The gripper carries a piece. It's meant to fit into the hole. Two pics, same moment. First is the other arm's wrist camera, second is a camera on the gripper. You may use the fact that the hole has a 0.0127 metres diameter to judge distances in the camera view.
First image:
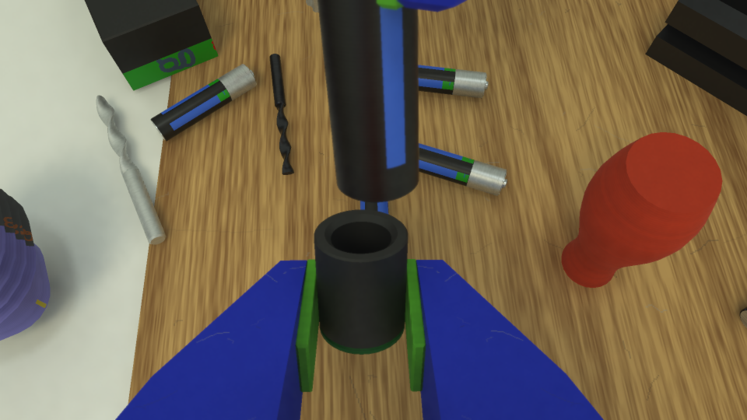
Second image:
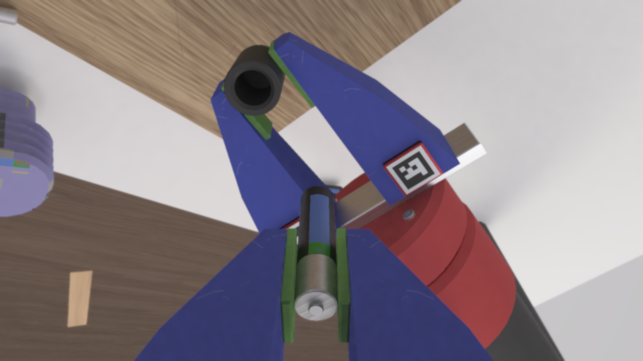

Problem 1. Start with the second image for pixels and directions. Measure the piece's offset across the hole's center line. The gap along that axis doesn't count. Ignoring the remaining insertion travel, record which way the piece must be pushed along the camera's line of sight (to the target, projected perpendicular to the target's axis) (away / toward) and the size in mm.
Toward, 21.2 mm

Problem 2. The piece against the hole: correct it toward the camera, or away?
toward the camera

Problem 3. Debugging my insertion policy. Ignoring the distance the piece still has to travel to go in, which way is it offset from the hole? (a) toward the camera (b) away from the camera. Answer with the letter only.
b

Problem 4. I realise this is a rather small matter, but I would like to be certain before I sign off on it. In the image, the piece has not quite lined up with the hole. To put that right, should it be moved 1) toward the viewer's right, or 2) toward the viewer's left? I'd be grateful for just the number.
2

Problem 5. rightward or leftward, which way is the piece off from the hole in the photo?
rightward

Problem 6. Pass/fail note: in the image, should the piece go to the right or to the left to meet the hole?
To the left

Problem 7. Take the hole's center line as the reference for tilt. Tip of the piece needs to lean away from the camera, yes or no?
Yes
